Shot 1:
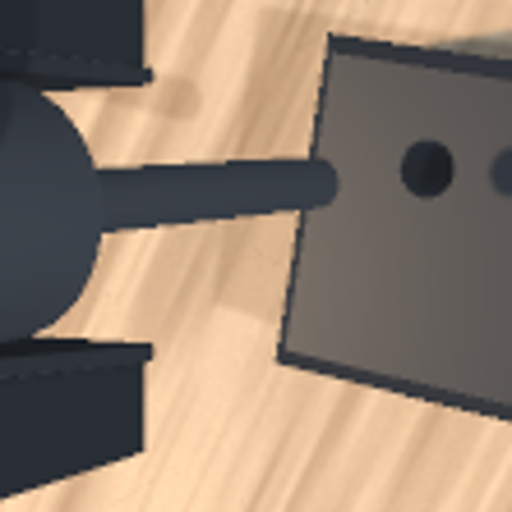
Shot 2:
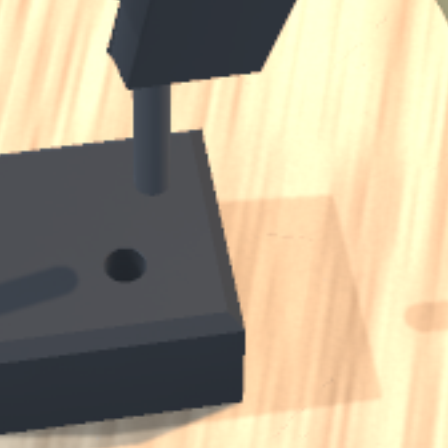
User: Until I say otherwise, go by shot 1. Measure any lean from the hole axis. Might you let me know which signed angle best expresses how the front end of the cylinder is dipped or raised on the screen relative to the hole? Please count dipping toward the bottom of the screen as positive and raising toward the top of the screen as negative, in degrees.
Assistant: -4°

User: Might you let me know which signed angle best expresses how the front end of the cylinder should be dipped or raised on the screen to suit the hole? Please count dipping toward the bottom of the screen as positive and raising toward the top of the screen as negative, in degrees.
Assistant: +4°

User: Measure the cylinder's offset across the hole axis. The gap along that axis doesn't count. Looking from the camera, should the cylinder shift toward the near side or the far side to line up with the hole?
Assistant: Near side

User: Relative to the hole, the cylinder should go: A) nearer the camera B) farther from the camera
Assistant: A

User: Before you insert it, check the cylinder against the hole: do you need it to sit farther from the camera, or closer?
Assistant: Closer

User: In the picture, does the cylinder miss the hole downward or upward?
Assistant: It misses downward in the picture.

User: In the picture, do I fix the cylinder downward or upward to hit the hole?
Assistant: Fix it upward in the picture.
